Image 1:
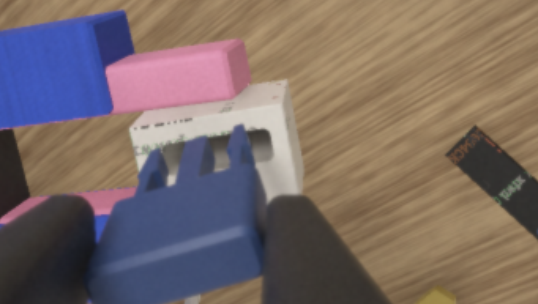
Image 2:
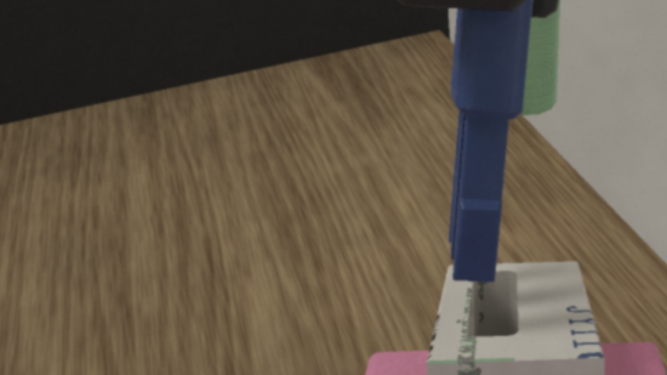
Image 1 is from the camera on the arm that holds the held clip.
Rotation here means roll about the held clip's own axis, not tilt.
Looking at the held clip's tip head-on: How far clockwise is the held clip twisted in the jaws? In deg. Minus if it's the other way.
+17

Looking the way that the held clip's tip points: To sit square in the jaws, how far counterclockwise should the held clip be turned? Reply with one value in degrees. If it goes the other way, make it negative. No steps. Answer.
-17

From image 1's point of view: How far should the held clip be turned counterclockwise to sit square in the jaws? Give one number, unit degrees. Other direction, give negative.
-17

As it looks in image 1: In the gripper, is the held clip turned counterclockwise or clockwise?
counterclockwise
